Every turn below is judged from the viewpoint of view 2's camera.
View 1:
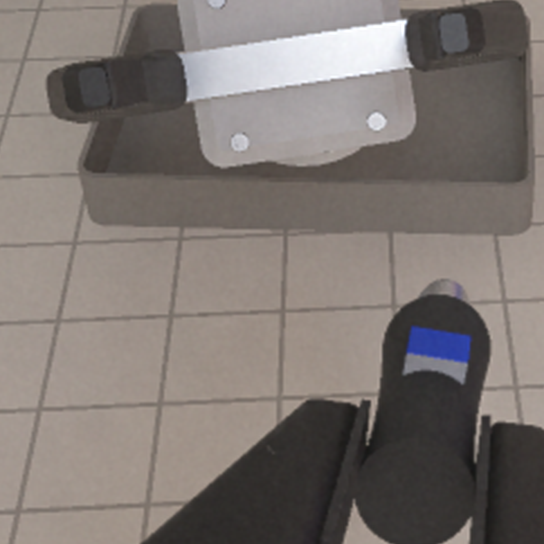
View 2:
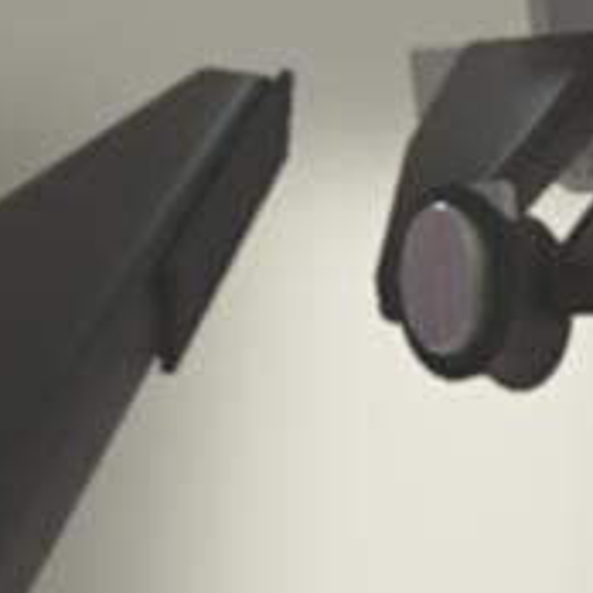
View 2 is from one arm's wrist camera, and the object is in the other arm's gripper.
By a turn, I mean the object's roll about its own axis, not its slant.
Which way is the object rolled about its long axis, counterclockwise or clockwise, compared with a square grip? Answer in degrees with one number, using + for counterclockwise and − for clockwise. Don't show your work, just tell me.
+3

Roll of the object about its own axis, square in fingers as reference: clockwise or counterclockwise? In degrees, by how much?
counterclockwise, 3°

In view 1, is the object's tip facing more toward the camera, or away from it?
away
